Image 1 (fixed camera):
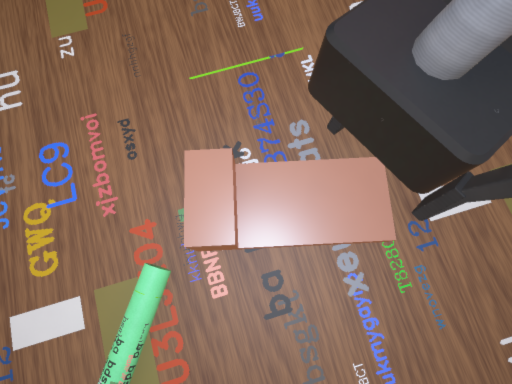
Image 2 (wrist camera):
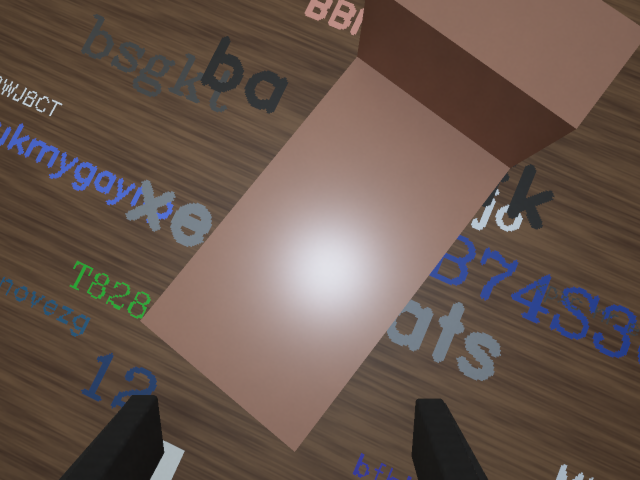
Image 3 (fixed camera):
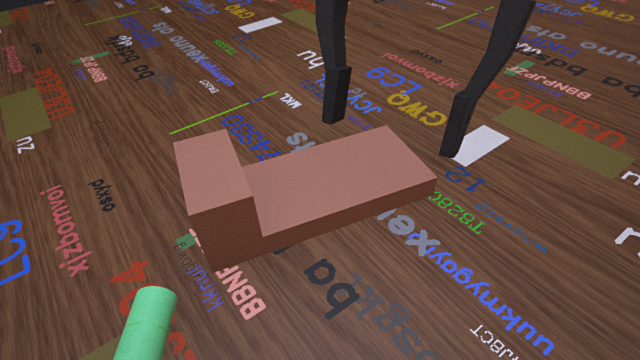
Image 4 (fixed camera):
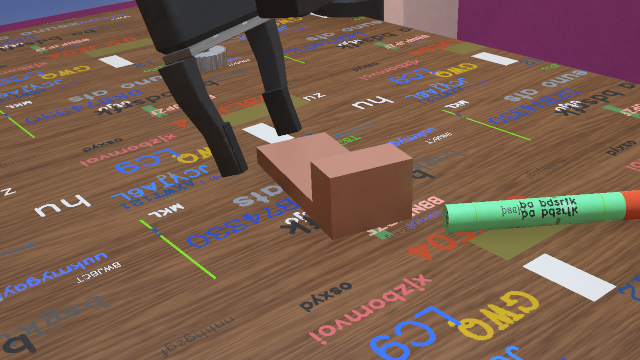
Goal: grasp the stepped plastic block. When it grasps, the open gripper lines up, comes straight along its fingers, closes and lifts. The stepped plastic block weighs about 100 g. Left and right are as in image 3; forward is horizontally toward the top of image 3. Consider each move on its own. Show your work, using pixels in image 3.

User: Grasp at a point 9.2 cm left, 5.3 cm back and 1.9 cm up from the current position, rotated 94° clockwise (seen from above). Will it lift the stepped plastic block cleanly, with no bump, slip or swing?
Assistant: Open fingertips: (151, 222) and (253, 140)
Their height above the table: 2.7 cm
Way in: clear.
The fingers overlap it by 1.5 cm from their tips.
Width at the pads: 4.4 cm
Once gripped, the pads press on it head-on.
Weight: about 100 g
Center of mass: (284, 188)
The pads can hold that.
Answer: Yes.

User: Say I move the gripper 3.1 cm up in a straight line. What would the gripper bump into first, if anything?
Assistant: Path of the gripper's tip: (387, 135) to (391, 88)
Height above the table: 0.9 cm to 4.0 cm
Nothing is in the way.
Answer: Nothing

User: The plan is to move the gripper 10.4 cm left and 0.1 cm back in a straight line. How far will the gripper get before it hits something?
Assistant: Path of the gripper's tip: (387, 135) to (214, 143)
Height above the table: 0.9 cm to 0.9 cm
After 1.3 cm, a finger hits the stepped plastic block at (414, 155).
Answer: About 1.3 cm
